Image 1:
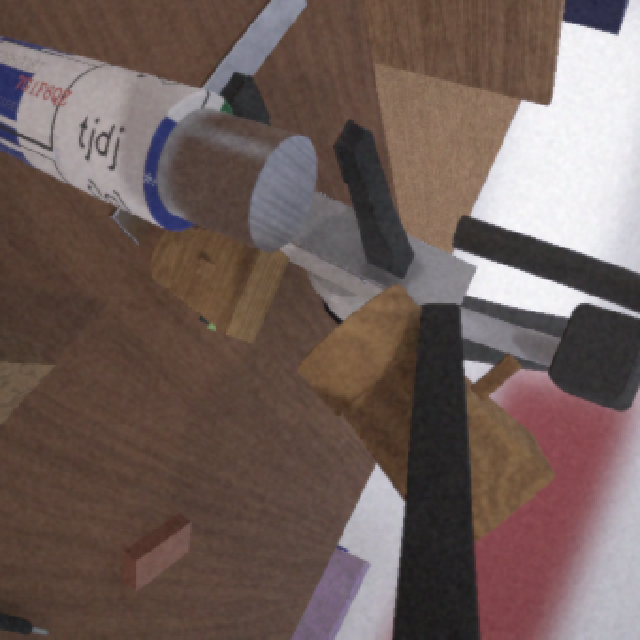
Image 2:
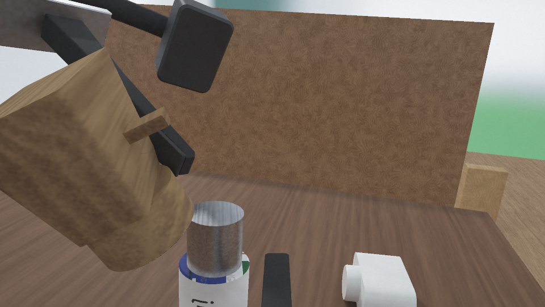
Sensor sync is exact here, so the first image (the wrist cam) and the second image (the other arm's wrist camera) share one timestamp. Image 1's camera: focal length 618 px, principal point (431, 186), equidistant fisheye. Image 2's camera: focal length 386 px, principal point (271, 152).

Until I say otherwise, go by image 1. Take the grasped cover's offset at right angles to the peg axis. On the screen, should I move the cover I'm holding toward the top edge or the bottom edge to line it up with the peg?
top
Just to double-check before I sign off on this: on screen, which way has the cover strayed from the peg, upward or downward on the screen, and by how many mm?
Downward, 20 mm
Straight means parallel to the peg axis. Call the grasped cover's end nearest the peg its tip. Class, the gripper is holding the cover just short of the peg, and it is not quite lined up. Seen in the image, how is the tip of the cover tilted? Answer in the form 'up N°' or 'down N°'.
up 29°
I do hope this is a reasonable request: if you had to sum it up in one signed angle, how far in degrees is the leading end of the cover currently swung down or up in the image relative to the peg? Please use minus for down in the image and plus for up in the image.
+29°
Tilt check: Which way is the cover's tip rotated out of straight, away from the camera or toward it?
The tip is rotated 9° toward the camera.
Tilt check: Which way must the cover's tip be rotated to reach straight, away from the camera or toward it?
The tip must be rotated 9° away from the camera.
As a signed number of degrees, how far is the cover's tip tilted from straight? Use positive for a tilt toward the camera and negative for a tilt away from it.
+9°
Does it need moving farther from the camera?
No.
